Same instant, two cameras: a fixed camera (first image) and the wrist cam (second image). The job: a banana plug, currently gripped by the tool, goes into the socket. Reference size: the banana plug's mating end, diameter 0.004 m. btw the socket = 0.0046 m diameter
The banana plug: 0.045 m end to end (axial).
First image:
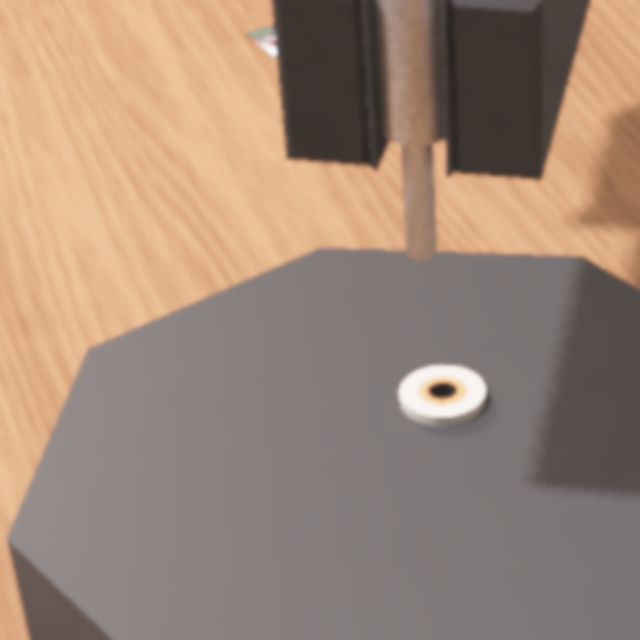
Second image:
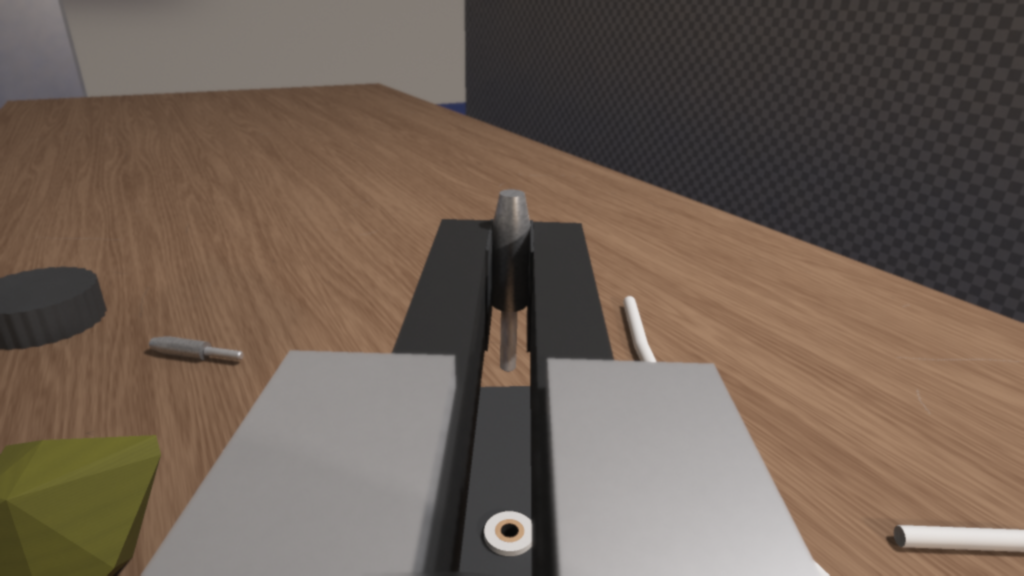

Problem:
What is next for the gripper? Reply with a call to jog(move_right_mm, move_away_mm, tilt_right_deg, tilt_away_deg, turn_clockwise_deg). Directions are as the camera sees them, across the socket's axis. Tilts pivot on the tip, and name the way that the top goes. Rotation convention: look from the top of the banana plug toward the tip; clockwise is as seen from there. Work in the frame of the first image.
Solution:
jog(2.1, 18.1, 0, 0, 0)
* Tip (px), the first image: (421, 255)
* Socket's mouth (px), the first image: (442, 390)
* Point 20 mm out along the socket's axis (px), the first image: (438, 276)
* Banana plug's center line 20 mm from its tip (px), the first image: (415, 115)
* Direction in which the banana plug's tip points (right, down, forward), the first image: [-0.04, 0.80, 0.60]
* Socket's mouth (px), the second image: (509, 530)
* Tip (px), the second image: (507, 368)
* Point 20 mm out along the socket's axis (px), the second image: (511, 467)
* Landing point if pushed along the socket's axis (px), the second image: (505, 478)
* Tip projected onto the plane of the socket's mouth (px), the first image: (430, 468)
